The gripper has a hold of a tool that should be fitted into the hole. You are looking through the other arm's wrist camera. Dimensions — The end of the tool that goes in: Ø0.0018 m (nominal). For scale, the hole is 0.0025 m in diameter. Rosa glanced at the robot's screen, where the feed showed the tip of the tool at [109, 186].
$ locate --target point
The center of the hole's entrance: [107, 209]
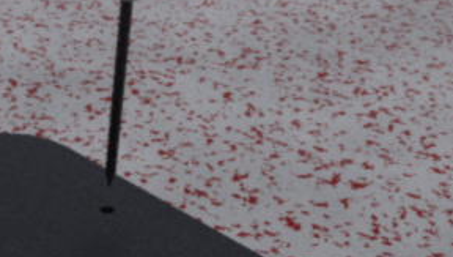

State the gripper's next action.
It's lined up and straight, so guide it straight in.
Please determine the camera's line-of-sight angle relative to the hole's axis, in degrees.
60
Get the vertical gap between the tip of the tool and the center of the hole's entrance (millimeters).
4
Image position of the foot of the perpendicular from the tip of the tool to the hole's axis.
[109, 186]
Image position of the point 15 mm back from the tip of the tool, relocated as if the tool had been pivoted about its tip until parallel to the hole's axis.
[117, 98]
